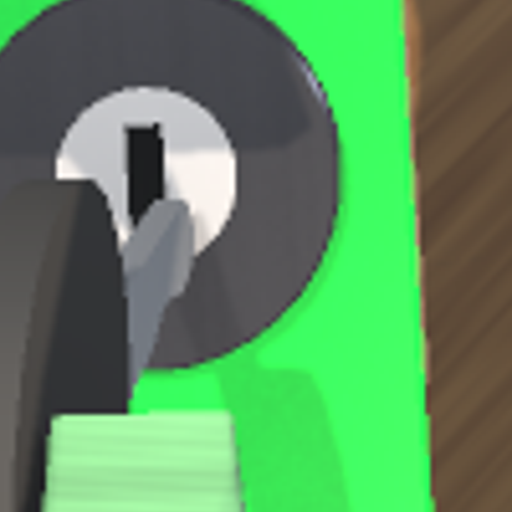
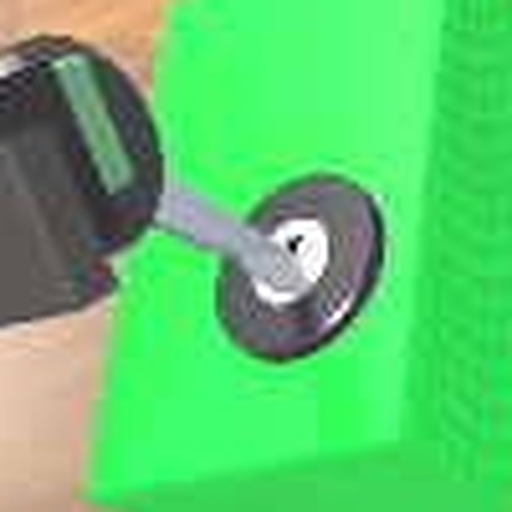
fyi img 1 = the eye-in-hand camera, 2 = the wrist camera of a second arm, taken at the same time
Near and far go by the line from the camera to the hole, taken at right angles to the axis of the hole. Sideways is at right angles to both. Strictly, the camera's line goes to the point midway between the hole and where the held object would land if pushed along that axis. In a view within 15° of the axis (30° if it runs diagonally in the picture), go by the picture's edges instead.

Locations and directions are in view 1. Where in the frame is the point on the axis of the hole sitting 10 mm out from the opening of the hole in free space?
(131, 212)

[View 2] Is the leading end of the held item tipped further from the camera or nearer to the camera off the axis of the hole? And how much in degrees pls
4° nearer

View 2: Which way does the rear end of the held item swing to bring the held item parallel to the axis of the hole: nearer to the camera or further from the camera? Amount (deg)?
4° nearer

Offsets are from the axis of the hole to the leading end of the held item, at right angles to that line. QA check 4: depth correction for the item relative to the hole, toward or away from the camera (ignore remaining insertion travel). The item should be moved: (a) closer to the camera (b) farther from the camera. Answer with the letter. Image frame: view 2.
b

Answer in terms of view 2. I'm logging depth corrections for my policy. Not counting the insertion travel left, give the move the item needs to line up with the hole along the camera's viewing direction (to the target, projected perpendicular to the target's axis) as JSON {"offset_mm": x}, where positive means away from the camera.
{"offset_mm": 4}

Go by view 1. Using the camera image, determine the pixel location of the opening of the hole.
(146, 178)

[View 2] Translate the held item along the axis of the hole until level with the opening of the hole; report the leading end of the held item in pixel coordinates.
(299, 286)

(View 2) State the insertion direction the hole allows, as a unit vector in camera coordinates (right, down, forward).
[0.50, 0.35, 0.79]

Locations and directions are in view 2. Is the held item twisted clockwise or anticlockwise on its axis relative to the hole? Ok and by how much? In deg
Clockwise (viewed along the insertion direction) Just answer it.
2° clockwise

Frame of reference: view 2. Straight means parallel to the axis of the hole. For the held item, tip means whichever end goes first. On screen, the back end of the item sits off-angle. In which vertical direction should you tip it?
Up

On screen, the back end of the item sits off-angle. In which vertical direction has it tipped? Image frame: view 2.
Down

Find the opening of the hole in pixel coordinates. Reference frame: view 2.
(290, 261)

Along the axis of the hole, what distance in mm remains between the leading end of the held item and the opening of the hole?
0 mm

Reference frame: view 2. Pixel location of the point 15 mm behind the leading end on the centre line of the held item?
(221, 239)

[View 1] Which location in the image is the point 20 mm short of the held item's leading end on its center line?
(126, 324)

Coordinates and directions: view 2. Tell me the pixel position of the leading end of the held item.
(298, 285)

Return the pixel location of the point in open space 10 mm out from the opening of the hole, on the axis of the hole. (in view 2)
(245, 229)

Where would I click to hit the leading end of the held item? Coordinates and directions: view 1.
(179, 238)

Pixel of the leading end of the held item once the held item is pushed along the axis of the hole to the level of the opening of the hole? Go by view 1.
(179, 237)

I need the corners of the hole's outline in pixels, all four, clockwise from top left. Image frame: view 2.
(286, 238), (301, 234), (295, 284), (280, 287)

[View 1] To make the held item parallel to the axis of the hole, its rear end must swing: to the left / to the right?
right

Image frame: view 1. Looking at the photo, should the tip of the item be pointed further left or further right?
It should be pointed further left.
